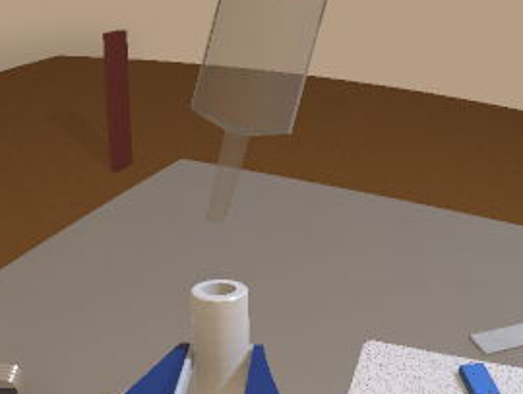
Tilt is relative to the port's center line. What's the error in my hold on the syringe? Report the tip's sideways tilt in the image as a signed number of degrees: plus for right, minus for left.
-15°

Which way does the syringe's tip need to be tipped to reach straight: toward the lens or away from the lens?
Toward the lens, by 2°.

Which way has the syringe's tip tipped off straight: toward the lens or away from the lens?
Away from the lens, by 2°.

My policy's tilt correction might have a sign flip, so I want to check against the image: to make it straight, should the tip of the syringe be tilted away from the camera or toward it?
The tip should be tilted toward the camera.
